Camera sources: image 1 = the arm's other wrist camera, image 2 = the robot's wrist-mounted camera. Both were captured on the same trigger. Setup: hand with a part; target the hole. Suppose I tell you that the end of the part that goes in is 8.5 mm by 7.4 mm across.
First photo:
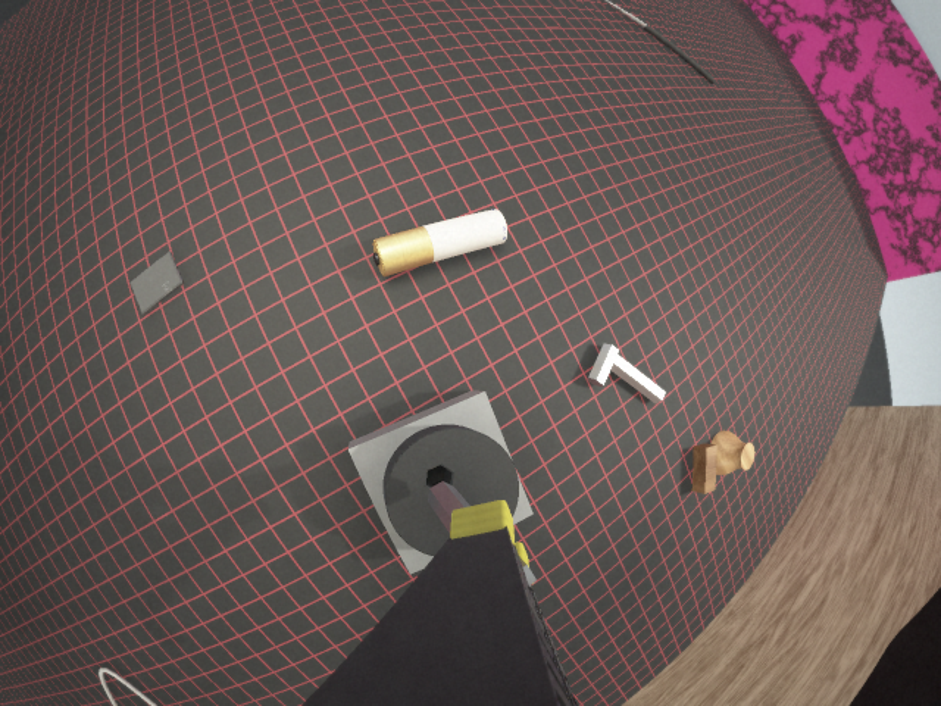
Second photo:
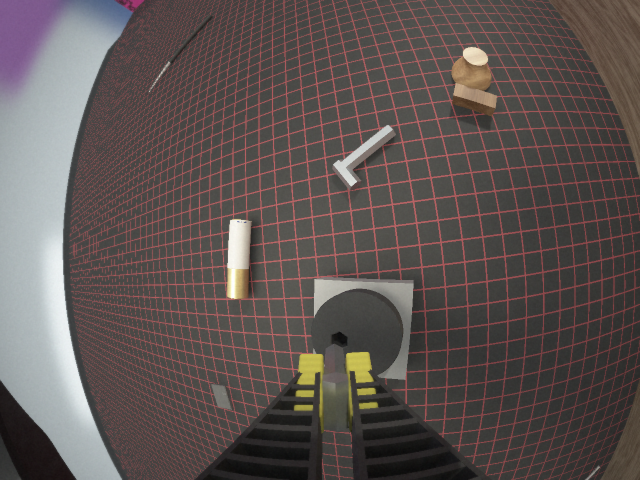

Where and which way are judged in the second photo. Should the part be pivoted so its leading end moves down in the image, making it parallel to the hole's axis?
No

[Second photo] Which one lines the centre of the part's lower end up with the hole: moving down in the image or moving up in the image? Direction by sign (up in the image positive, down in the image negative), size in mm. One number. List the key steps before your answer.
Leading end at (334, 352), hole at (339, 340)
Gap along the axis ≈ 9.6 mm
Pushed straight in, it lands at (340, 345)
Its miss has a component of 4.5 px down in the image
Scale that way ≈ 1.98 px/mm
Offset = 4.5 / 1.98 = 2.3 mm
So: 2.3

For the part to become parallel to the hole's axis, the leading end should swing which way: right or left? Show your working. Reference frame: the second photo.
Leading end at (334, 352)
30 mm back along its center line: (335, 380)
If it were straight, that would be at (306, 381)
The difference has a component of 27.3 px right
At about 2.91 px/mm, that's 27.3 / 2.91 = 9.4 mm
Its tail end leans asin(9.4 / 30) = 18° that way, so its leading end points left
So: Right

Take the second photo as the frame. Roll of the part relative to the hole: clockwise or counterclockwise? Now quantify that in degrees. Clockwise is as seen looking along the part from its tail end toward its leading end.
Counterclockwise, 4°

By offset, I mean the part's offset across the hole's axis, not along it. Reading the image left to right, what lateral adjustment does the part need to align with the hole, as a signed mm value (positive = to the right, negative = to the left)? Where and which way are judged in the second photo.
-0.9 mm

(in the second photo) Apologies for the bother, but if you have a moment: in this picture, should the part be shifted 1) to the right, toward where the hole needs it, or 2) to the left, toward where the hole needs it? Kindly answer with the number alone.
2
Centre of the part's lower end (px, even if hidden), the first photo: (440, 493)
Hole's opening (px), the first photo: (439, 479)
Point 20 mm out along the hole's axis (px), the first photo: (455, 497)
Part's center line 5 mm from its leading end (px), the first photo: (447, 502)
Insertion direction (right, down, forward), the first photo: [-0.29, 0.07, 0.95]
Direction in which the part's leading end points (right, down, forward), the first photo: [-0.44, -0.20, 0.87]
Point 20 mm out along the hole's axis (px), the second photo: (324, 355)
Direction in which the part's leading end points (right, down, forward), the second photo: [0.03, 0.11, 0.99]
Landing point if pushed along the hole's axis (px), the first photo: (433, 484)
